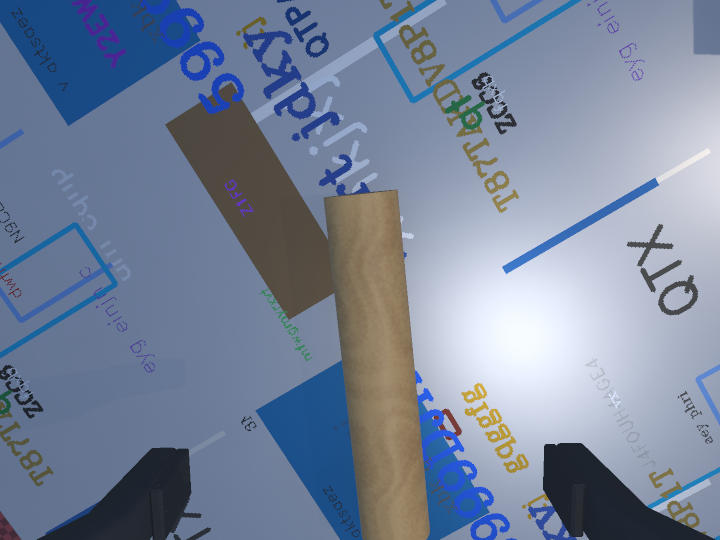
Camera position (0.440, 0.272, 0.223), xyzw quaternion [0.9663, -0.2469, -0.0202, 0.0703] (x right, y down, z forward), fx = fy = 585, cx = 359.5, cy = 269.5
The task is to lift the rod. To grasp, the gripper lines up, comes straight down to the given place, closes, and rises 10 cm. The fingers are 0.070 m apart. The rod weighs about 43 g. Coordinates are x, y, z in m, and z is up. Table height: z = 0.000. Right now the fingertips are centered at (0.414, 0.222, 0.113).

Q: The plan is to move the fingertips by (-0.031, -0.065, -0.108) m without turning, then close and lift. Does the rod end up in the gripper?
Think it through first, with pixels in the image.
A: Open fingertips: (287, 507) and (462, 505)
Their height above the table: 0.005 m
Way in: clear.
The fingers overlap it by 0.022 m from their tips.
Width at the pads: 0.026 m
Once gripped, the pads press on it head-on.
Weight: about 43 g
Center of mass: (378, 369), 0.060 m horizontally from the middle of where it's gripped
The pads can hold that.
Answer: Yes

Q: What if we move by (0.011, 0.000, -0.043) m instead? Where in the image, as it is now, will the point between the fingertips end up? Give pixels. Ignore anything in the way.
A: (400, 373)

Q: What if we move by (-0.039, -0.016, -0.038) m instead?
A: (267, 514)
